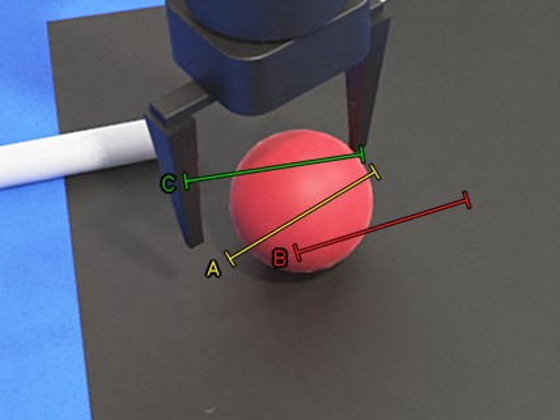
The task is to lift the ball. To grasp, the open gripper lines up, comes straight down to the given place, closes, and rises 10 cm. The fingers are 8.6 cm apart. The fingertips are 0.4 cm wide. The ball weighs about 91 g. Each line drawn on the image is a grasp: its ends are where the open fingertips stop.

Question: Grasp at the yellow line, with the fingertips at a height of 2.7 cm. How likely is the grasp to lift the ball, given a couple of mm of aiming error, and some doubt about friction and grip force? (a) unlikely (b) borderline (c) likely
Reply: c
